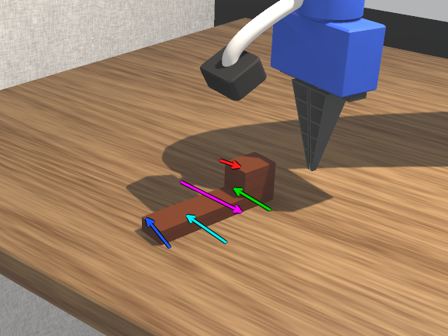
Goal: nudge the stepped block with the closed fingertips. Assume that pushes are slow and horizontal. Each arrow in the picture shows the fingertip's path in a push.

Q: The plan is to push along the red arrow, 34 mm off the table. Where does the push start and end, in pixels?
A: From (220, 160) to (239, 166)

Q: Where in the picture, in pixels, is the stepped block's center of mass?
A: (225, 195)

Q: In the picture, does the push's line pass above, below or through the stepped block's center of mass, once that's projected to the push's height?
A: Above it

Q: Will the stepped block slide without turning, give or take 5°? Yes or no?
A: No
